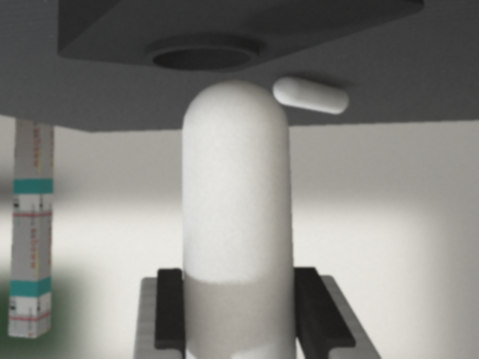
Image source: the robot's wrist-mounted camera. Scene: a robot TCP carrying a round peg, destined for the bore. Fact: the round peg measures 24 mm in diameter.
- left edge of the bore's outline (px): (152, 61)
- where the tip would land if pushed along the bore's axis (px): (233, 49)
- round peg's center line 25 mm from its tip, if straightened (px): (236, 190)
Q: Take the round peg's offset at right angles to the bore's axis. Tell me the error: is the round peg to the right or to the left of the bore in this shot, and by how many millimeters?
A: To the right, 7.8 millimeters
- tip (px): (234, 80)
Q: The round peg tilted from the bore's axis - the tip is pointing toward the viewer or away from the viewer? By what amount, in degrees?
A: away, 1 degree
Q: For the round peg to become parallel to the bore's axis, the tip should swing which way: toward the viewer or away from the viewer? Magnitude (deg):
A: toward, 1 degree
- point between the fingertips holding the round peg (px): (236, 293)
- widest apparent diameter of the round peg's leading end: 21 px
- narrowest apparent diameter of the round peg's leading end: 4 px
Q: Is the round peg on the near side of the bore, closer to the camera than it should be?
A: Yes
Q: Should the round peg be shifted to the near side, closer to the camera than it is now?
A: No
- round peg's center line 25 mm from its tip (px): (236, 190)
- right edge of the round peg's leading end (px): (244, 80)
